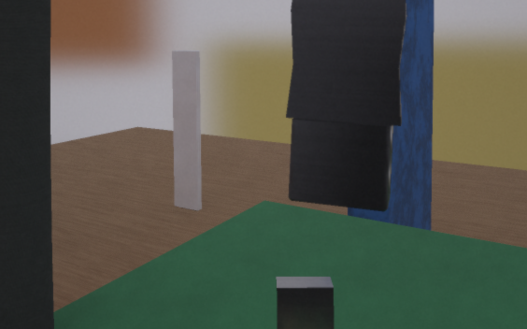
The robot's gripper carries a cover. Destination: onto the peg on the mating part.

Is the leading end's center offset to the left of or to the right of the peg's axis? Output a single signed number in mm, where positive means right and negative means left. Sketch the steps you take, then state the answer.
Leading end at (340, 199), peg at (304, 282)
Gap along the axis ≈ 11.9 mm
Pushed straight on, it lands at (341, 294)
Its miss has a component of 37.1 px right
Scale that way ≈ 7.83 px/mm
Offset = 37.1 / 7.83 = 4.7 mm
=> +4.7
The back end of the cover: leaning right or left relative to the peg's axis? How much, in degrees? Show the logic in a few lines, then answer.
Leading end at (340, 199)
20 mm back along its center line: (347, 39)
If it were straight, that would be at (338, 39)
The difference has a component of 9.0 px right
At about 8.09 px/mm, that's 9.0 / 8.09 = 1.1 mm
Its back end leans asin(1.1 / 20) = 3° that way, so its leading end points left
=> right, 3°
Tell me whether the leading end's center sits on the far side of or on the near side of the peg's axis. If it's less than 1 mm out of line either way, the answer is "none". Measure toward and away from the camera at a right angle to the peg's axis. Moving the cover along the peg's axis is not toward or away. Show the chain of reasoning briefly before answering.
Leading end at (340, 199), peg at (304, 282)
Gap along the axis ≈ 11.9 mm
Pushed straight on, it lands at (341, 294)
Its miss has a component of 11.1 px to the near side
Scale that way ≈ 3.28 px/mm
Offset = 11.1 / 3.28 = 3.4 mm
=> near side
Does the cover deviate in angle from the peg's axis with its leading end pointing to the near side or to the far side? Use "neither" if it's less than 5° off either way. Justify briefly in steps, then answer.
Leading end at (340, 199)
20 mm back along its center line: (347, 39)
If it were straight, that would be at (338, 39)
The difference has a component of 0.1 px to the far side
At about 0.6 px/mm, that's 0.1 / 0.6 = 0.2 mm
Its back end leans asin(0.2 / 20) = 1° that way, so its leading end points to the near side
=> neither
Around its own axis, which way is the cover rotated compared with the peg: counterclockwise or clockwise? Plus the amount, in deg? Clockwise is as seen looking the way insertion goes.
clockwise, 16°
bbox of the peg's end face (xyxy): [276, 276, 333, 287]
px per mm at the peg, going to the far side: 3.1
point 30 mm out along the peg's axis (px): (302, 55)
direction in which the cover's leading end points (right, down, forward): [-0.05, 1.00, 0.00]
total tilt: 3°
